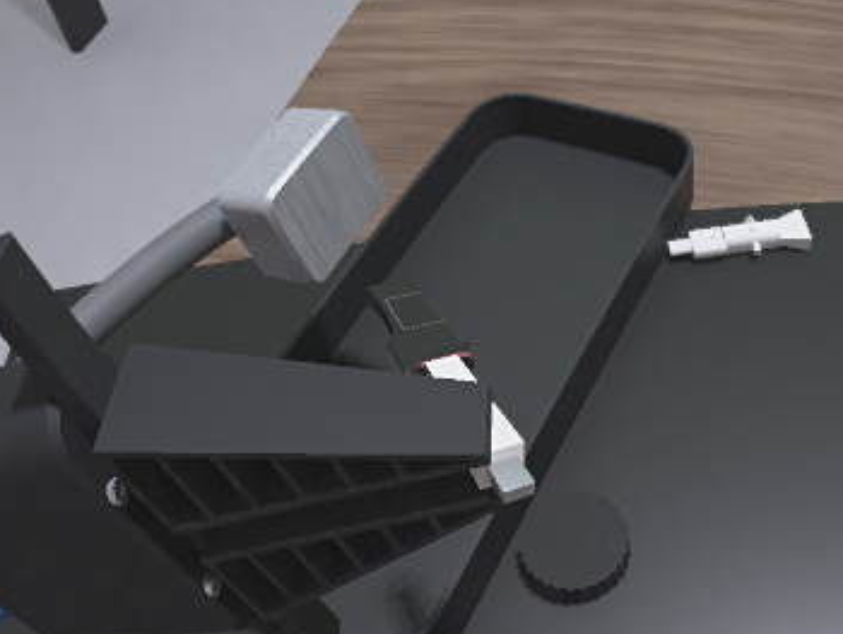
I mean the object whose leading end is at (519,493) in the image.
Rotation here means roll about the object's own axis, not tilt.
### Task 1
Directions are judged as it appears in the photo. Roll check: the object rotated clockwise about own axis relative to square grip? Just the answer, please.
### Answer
Yes
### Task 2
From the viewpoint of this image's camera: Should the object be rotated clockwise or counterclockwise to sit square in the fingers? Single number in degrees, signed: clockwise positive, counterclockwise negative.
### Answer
-20
